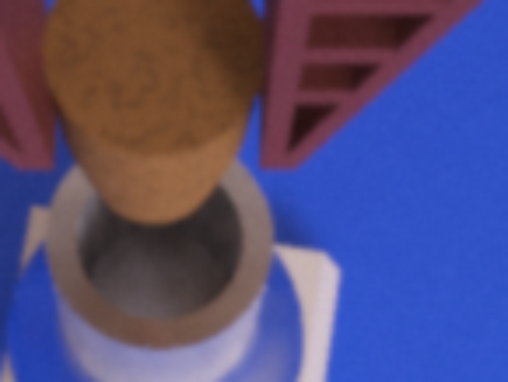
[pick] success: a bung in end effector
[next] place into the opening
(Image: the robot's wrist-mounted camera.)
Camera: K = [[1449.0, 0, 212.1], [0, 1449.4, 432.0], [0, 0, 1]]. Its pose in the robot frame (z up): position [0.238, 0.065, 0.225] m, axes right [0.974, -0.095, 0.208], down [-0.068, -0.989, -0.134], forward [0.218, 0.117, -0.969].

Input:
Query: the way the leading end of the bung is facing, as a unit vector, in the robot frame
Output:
[0.16, -0.04, -0.99]
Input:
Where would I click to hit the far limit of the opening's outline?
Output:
(162, 158)
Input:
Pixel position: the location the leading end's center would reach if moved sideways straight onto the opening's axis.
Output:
(161, 207)
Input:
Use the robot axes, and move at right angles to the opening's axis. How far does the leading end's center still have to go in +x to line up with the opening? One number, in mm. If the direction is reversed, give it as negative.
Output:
0.3
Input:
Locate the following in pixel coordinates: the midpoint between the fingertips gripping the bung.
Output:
(157, 119)
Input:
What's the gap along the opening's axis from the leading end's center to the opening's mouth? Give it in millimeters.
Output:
10.8 mm
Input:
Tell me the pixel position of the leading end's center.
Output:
(152, 159)
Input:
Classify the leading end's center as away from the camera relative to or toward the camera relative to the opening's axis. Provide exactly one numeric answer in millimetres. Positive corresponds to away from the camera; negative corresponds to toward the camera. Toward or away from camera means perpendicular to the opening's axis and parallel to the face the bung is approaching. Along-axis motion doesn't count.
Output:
5.1
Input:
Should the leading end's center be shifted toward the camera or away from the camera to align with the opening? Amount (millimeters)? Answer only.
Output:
Toward, 5.1 mm
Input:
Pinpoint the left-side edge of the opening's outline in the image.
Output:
(76, 235)
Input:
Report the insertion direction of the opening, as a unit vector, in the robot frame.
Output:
[0.16, -0.04, -0.99]
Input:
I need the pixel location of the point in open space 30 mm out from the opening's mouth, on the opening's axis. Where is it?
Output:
(163, 138)
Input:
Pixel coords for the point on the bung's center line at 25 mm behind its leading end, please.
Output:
(155, 56)
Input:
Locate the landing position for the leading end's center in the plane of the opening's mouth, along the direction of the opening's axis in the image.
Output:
(152, 193)
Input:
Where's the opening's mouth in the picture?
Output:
(160, 238)
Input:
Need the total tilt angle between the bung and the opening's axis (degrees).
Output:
0.1°
